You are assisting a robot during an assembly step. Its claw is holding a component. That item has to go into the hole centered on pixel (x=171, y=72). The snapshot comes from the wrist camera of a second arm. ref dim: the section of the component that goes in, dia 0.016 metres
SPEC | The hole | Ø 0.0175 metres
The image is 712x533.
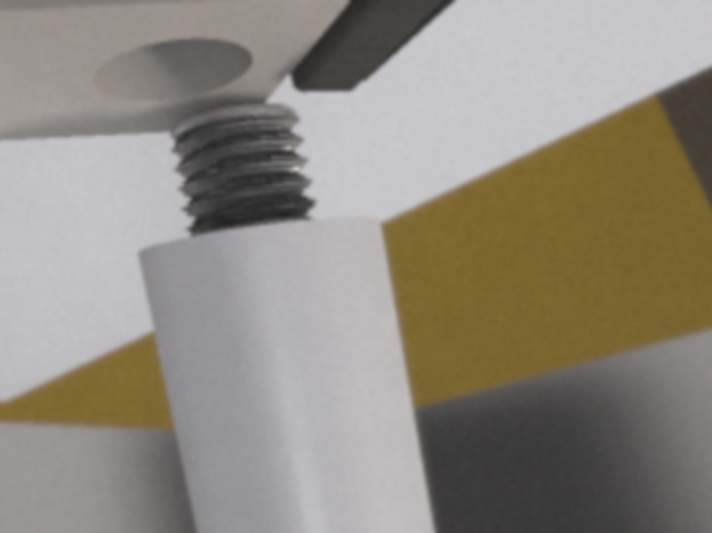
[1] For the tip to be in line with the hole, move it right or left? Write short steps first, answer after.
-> Tip at [231, 119], hole at [171, 72]
Gap along the axis ≈ 1.0 mm
Pushed straight in, it lands at [229, 112]
Its miss has a component of 51.1 px right
Scale that way ≈ 8.76 px/mm
Offset = 51.1 / 8.76 = 5.8 mm
Final answer: left

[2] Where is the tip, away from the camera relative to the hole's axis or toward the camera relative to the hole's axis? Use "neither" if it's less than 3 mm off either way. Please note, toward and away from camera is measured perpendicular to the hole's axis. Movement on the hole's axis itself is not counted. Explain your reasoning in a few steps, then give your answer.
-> Tip at [231, 119], hole at [171, 72]
Gap along the axis ≈ 1.0 mm
Pushed straight in, it lands at [229, 112]
Its miss has a component of 48.2 px away from the camera
Scale that way ≈ 2.96 px/mm
Offset = 48.2 / 2.96 = 16.3 mm
Final answer: away

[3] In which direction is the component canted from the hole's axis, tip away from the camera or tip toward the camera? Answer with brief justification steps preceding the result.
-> If it were straight, the component would be seen about 71° from end-on
It's seen about 78° from end-on
Its back end leans 78 - 71 = 7° away from the camera, so its tip points toward the camera
Final answer: toward

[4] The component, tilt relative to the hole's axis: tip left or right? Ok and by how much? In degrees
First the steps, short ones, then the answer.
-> Tip at [231, 119]
30 mm back along its center line: [280, 368]
If it were straight, that would be at [274, 368]
The difference has a component of 6.4 px right
At about 9.17 px/mm, that's 6.4 / 9.17 = 0.7 mm
Its back end leans asin(0.7 / 30) = 1° that way, so its tip points left
Final answer: left, 1°
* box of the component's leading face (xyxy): [172, 103, 291, 134]
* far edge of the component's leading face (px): [231, 131]
